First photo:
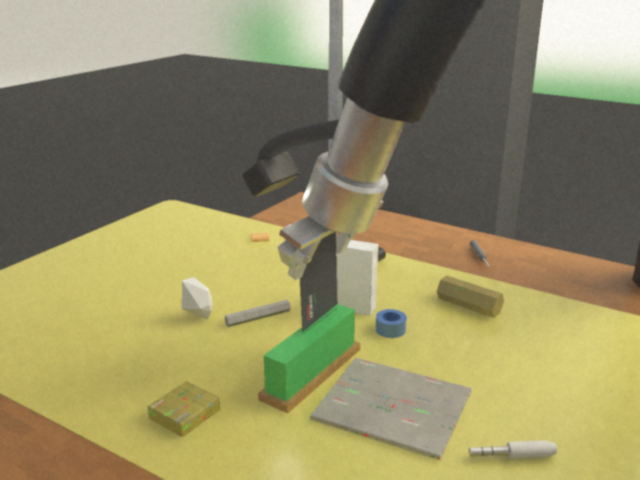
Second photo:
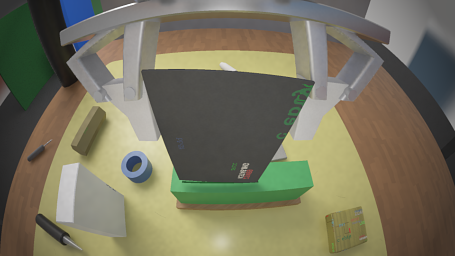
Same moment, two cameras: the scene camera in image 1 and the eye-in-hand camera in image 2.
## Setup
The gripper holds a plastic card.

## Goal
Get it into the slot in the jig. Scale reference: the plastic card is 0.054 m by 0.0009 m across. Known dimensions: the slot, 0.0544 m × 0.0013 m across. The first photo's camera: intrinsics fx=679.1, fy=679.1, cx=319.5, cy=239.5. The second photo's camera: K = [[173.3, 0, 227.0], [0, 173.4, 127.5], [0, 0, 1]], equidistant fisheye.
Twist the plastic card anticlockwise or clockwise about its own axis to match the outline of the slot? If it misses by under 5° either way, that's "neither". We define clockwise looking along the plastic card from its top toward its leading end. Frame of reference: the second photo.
neither

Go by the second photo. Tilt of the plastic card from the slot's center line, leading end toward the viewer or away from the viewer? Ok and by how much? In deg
0°

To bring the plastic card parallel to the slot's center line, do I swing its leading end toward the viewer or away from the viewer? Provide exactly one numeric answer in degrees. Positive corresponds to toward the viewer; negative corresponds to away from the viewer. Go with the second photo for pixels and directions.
0

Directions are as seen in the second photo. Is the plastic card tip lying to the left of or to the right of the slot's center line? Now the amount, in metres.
0.001 m left

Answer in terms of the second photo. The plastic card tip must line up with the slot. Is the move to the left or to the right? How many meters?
0.001 m right

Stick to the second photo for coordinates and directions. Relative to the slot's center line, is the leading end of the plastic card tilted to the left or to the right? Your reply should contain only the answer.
left

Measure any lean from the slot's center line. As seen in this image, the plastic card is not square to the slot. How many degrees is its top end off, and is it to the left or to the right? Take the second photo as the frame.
3 degrees, to the right
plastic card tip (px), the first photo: (320, 317)
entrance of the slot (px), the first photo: (319, 321)
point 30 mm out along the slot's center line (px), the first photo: (319, 291)
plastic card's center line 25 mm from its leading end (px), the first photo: (319, 293)
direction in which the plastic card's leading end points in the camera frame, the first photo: [0.03, 0.89, 0.45]
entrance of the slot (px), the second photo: (220, 182)
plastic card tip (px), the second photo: (218, 181)
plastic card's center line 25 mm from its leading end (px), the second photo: (220, 166)
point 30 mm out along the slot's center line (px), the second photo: (219, 164)
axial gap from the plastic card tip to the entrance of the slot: 0.003 m
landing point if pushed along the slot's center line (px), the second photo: (218, 182)
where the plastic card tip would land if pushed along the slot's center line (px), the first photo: (320, 320)
